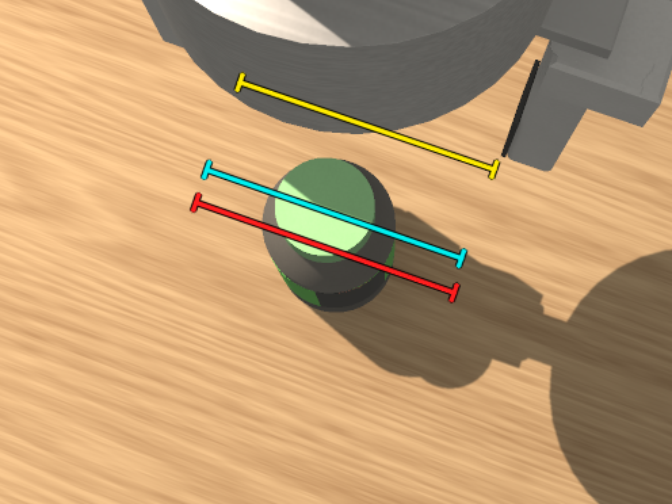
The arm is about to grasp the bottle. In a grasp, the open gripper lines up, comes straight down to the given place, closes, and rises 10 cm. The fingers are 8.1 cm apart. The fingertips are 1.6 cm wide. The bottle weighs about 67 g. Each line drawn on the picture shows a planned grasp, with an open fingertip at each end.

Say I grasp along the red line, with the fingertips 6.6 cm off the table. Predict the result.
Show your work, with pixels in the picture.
Open fingertips: (195, 202) and (454, 292)
Way in: clear.
The fingers overlap it by 2.2 cm from their tips.
Width at the pads: 3.4 cm
Once gripped, the pads press on it about 30° from head-on.
Weight: about 67 g
Center of mass: (331, 235), 0.7 cm horizontally from the middle of where it's gripped
The pads can hold that.
Answer: It's held firmly, and lifts cleanly.
